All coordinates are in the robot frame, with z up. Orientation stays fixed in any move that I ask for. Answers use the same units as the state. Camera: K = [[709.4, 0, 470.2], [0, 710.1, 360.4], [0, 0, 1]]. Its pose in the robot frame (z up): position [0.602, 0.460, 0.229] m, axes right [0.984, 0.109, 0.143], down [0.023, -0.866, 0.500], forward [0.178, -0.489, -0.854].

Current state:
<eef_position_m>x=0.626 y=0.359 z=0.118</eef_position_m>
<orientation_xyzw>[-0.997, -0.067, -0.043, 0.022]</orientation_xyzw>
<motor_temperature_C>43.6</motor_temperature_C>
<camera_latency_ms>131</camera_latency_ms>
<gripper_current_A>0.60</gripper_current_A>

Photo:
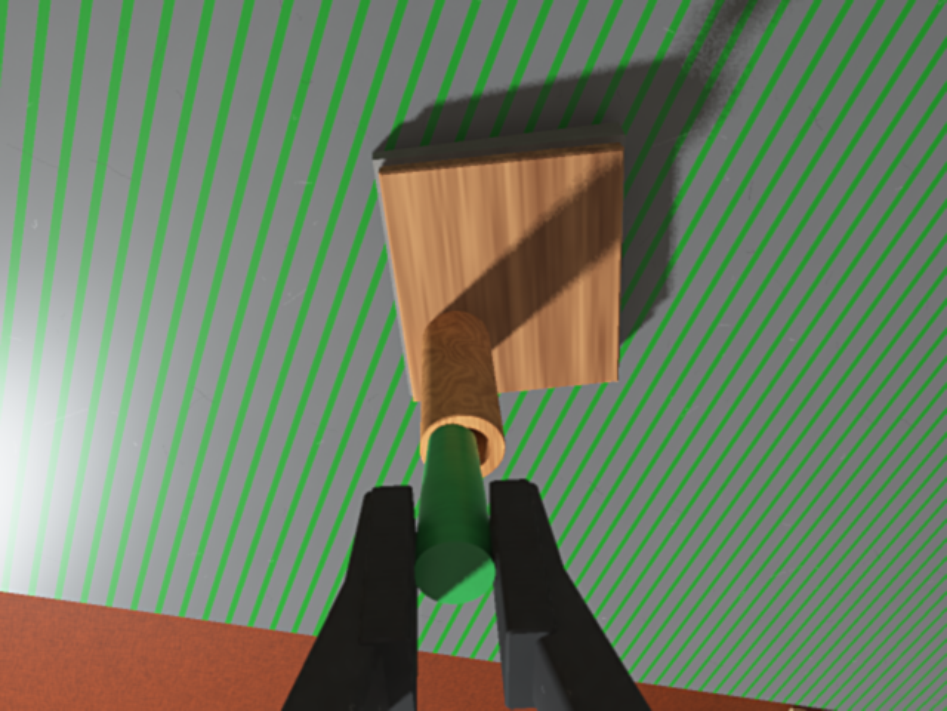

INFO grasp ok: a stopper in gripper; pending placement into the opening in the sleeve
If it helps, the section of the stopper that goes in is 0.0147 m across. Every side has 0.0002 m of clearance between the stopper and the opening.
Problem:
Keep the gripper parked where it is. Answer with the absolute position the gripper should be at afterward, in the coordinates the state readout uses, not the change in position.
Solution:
x=0.626 y=0.359 z=0.118
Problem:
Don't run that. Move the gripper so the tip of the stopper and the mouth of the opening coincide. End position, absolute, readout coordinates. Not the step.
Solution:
x=0.631 y=0.350 z=0.109
